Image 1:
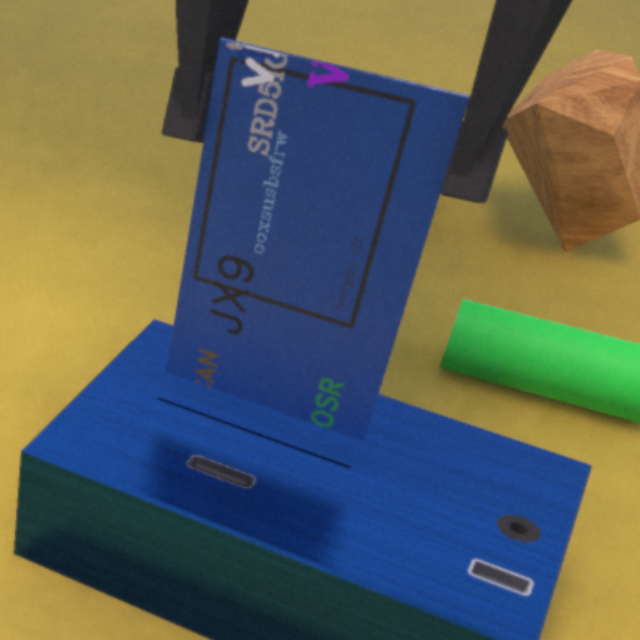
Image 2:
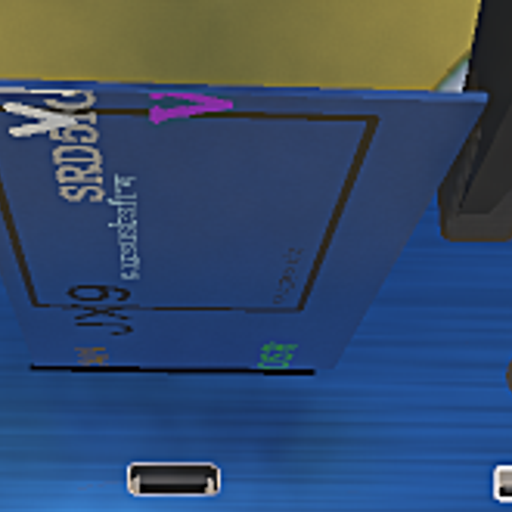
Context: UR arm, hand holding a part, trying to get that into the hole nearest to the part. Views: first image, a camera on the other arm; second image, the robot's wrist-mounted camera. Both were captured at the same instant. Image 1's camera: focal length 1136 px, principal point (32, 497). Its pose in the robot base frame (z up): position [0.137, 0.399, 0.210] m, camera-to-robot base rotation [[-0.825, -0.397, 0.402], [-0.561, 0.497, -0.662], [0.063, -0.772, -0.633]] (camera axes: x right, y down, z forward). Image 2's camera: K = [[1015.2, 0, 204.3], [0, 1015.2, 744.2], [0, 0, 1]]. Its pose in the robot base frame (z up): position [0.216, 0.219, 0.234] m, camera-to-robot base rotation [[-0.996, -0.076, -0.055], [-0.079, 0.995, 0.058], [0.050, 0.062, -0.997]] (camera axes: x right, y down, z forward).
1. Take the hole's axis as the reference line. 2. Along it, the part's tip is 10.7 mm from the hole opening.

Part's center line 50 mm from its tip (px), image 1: (303, 224)
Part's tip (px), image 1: (262, 404)
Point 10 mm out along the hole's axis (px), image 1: (258, 400)
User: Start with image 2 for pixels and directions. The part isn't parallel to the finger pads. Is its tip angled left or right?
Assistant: Left
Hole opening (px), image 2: (173, 369)
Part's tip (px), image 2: (185, 365)
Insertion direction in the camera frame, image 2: [-0.05, -0.06, 1.00]
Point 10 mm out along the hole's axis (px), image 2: (174, 353)
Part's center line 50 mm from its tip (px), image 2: (196, 247)
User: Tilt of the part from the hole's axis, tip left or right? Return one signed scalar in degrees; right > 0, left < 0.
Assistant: 0
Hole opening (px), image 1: (250, 431)
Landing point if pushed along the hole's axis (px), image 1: (254, 438)
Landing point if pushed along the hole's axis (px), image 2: (183, 382)
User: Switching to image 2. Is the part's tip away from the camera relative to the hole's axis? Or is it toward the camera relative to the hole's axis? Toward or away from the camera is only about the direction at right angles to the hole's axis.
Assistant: Toward
